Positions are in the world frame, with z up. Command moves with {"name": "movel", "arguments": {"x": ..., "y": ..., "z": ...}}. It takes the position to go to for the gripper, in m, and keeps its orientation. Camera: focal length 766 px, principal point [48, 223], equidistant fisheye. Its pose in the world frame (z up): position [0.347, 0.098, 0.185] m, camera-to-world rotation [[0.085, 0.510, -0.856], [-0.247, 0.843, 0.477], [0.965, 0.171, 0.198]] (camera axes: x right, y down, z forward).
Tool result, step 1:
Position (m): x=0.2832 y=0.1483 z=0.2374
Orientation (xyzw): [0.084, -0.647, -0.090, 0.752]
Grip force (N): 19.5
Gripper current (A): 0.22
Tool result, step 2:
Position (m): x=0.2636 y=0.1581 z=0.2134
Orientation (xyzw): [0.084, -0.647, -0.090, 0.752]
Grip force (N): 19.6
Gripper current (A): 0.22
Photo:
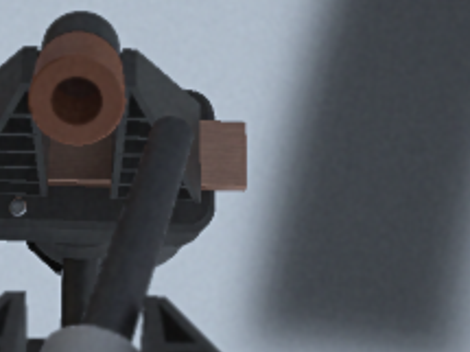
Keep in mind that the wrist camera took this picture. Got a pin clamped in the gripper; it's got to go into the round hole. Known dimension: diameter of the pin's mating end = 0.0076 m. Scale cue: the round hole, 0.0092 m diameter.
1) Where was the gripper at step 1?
x=0.2832 y=0.1483 z=0.2374
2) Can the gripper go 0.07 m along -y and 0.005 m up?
{"name": "movel", "arguments": {"x": 0.2636, "y": 0.0881, "z": 0.2184}}
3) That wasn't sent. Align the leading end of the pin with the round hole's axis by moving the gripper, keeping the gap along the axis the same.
{"name": "movel", "arguments": {"x": 0.2609, "y": 0.1579, "z": 0.1958}}
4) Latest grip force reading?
19.6 N
